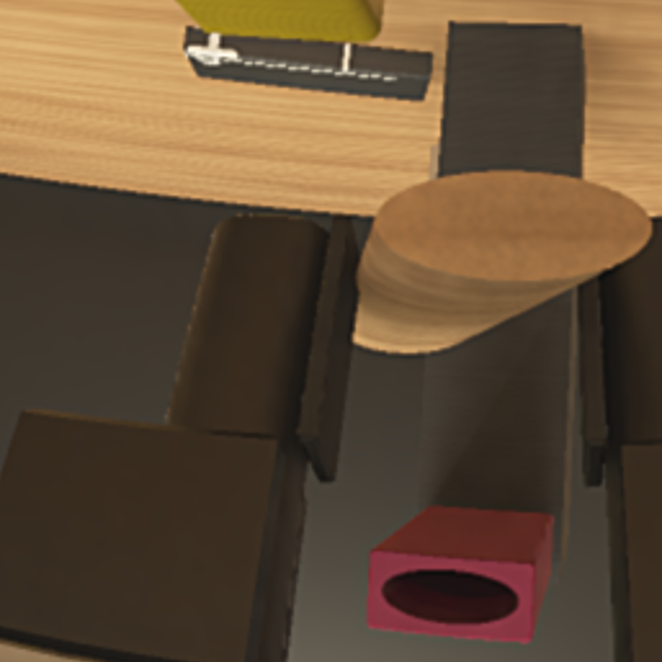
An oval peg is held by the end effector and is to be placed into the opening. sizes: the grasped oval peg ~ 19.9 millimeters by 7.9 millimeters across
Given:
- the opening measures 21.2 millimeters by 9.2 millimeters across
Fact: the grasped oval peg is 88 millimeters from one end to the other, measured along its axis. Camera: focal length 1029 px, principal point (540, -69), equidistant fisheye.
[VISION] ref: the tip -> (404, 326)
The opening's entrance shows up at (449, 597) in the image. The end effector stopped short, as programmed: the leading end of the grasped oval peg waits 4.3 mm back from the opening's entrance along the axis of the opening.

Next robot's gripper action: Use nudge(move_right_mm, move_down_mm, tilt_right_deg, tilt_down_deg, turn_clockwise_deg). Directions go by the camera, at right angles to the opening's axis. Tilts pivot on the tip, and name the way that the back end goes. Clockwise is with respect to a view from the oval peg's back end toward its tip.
nudge(6.5, 43.0, -16, 3, 4)
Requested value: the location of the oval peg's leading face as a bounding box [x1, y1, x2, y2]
[340, 301, 468, 352]
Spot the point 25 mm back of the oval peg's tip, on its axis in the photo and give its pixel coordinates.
(422, 311)
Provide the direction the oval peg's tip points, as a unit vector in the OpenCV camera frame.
[-0.21, 0.44, 0.87]
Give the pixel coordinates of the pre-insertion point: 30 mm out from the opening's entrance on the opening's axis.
(414, 647)
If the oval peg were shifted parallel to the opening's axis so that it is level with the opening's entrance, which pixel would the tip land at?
(410, 327)
